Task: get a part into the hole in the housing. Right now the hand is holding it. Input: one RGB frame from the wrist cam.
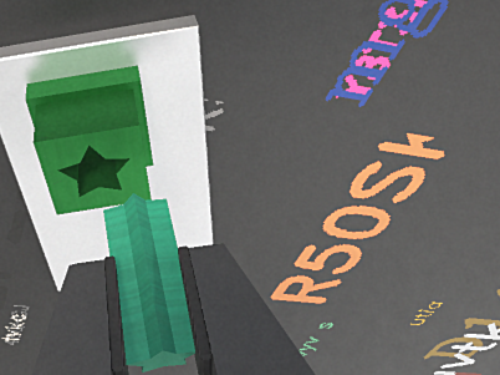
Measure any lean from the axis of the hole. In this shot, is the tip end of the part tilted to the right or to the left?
It's tilted to the left.
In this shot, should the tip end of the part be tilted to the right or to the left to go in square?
It should be tilted to the right.
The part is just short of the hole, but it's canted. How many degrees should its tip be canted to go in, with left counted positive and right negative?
-3°
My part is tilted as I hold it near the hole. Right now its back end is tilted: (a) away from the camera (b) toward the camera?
a
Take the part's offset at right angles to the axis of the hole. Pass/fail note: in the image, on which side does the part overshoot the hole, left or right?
Right
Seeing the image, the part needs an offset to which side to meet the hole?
The left
